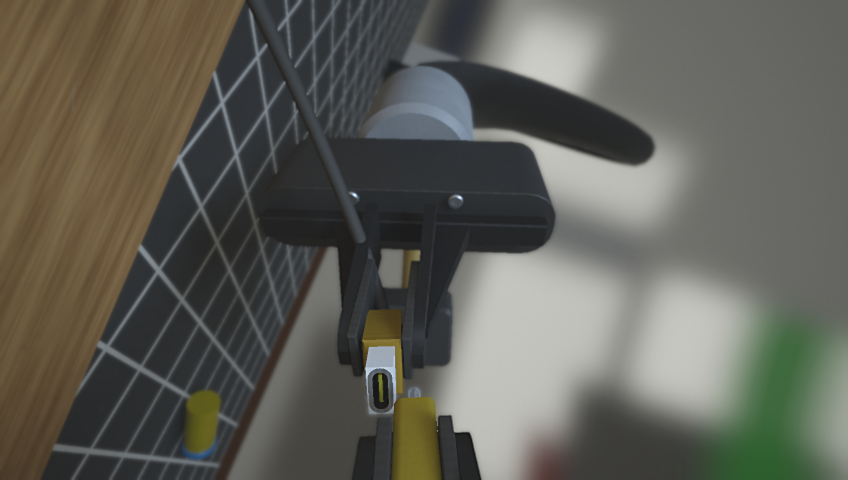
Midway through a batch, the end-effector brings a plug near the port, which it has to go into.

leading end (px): (414, 403)
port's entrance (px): (380, 391)
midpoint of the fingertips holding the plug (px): (415, 449)
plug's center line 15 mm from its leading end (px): (416, 461)
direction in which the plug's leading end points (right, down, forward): [-0.04, -0.29, 0.96]
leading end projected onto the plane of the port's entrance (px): (414, 394)
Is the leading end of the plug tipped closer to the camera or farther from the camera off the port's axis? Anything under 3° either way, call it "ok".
ok
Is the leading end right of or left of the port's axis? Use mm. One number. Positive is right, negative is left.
7.1
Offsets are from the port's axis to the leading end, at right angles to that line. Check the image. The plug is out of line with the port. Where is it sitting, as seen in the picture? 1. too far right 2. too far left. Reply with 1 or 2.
1
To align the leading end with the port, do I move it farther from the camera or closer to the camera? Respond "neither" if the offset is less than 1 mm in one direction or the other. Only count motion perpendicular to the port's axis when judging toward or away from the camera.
neither
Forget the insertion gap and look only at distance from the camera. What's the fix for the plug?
Move it toward the camera.
